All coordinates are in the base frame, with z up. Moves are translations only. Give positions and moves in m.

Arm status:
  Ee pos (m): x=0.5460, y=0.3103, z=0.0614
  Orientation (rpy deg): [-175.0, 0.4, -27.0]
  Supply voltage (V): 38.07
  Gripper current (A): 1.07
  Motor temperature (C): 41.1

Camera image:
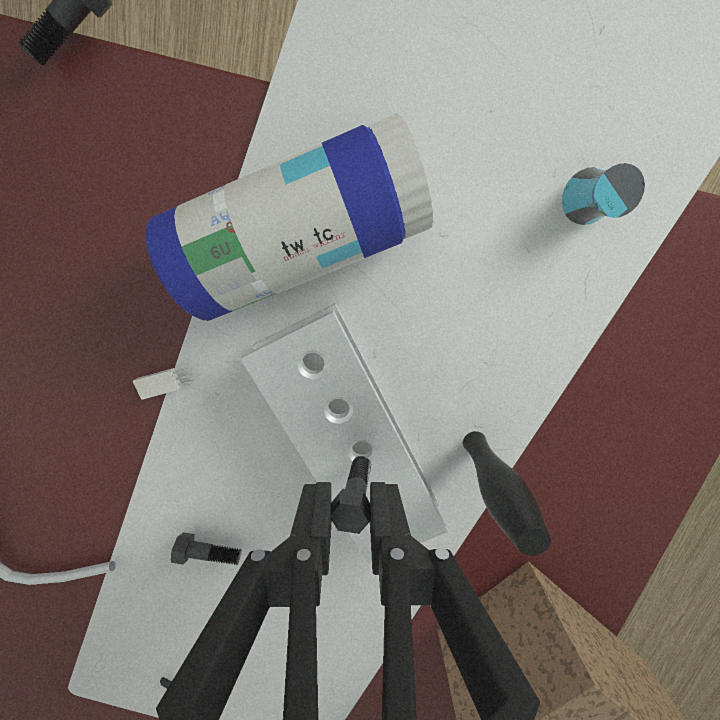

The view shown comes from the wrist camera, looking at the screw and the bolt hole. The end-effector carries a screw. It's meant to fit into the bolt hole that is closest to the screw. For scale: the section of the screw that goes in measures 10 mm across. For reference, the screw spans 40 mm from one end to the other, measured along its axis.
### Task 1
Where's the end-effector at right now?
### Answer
x=0.5460, y=0.3103, z=0.0614
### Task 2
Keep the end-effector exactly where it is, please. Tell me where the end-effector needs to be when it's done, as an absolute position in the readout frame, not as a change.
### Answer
x=0.5460, y=0.3103, z=0.0614
